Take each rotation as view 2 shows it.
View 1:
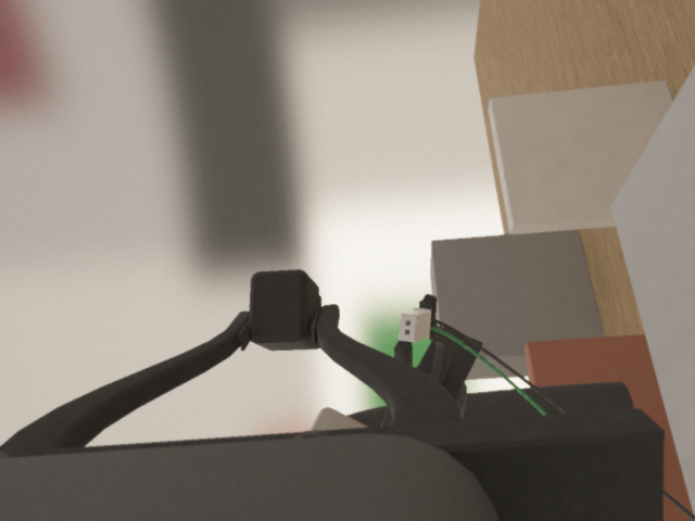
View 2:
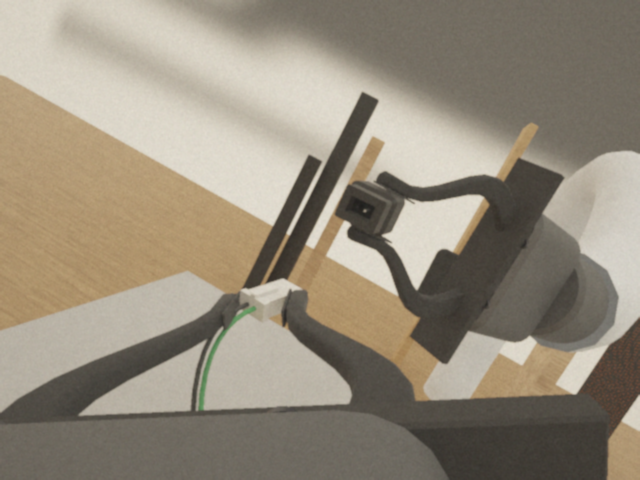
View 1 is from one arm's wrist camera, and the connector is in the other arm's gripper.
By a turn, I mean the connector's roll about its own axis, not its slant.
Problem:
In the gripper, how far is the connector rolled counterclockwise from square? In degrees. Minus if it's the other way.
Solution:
-16

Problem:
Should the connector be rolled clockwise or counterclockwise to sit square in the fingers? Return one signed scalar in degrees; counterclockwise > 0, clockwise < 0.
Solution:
16

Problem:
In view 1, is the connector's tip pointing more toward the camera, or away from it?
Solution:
Toward
